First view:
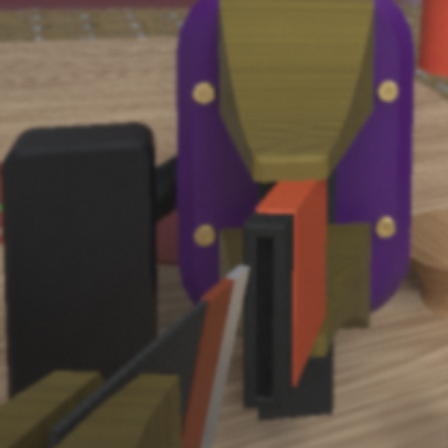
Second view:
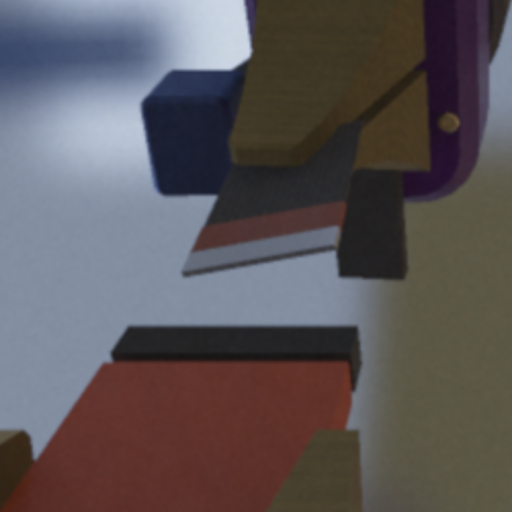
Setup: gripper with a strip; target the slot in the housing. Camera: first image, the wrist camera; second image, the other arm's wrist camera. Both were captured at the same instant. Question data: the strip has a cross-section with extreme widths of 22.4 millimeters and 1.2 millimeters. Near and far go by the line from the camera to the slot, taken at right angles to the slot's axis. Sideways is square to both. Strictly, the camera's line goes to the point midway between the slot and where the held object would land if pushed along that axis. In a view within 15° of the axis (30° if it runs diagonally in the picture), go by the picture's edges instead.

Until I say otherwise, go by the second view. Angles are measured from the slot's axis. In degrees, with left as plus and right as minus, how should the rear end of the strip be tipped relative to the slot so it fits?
-6°

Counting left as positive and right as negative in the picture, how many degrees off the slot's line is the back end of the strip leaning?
6°

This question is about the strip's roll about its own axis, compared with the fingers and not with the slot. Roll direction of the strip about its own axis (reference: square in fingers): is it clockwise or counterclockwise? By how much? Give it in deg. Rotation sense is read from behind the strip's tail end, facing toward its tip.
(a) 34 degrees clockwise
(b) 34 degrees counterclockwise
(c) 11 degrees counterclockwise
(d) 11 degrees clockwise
d

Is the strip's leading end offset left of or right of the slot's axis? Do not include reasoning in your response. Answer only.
Left

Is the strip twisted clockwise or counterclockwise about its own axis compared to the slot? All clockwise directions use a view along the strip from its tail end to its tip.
Clockwise

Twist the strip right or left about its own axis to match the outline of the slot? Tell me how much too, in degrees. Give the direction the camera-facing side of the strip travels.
Right, 11 degrees

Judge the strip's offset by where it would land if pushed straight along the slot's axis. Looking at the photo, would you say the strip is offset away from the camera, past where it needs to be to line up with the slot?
Yes

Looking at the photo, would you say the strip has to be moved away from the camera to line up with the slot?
No

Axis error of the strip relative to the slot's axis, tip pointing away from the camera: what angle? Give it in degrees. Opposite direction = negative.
4

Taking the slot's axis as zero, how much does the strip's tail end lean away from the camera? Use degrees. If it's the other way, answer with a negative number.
-4
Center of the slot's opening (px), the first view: (263, 319)
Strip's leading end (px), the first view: (226, 355)
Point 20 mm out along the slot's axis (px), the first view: (214, 403)
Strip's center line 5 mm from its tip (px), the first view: (206, 376)
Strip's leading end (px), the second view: (258, 261)
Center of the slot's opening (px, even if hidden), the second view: (248, 342)
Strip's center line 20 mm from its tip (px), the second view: (287, 178)
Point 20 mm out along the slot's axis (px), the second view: (292, 246)
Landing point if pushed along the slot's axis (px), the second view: (216, 343)
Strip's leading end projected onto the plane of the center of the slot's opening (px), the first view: (265, 292)

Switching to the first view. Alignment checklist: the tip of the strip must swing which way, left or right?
left
